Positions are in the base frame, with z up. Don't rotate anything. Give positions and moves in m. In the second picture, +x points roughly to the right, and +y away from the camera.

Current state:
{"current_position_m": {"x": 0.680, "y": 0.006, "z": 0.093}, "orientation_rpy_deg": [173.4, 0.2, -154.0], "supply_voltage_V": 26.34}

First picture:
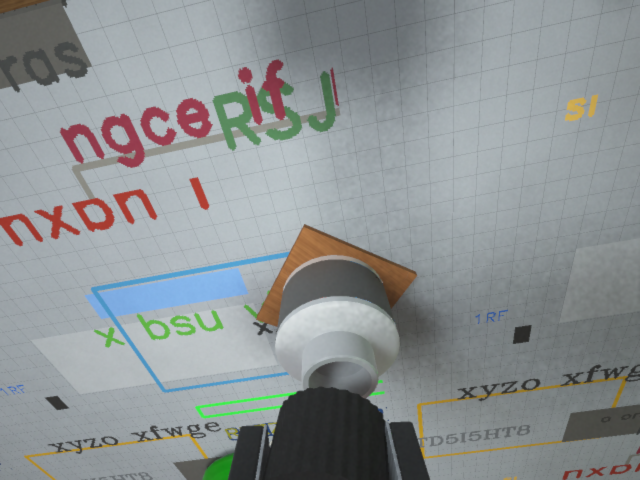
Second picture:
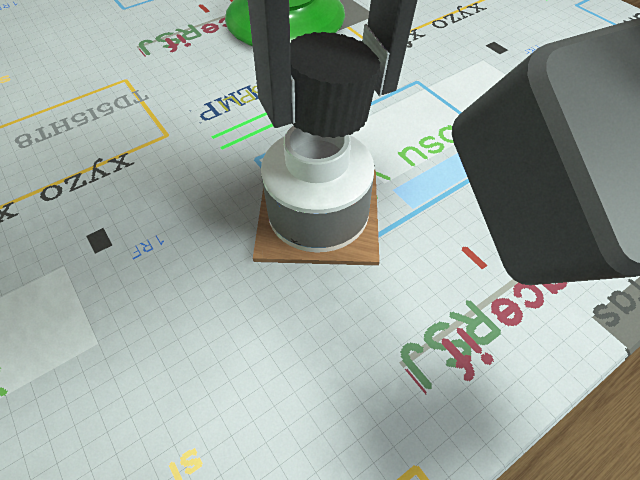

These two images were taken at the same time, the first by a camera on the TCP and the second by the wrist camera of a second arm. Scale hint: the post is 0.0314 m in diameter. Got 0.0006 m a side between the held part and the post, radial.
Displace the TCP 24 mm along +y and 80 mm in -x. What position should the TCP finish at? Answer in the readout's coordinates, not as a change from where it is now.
{"x": 0.600, "y": 0.030, "z": 0.093}
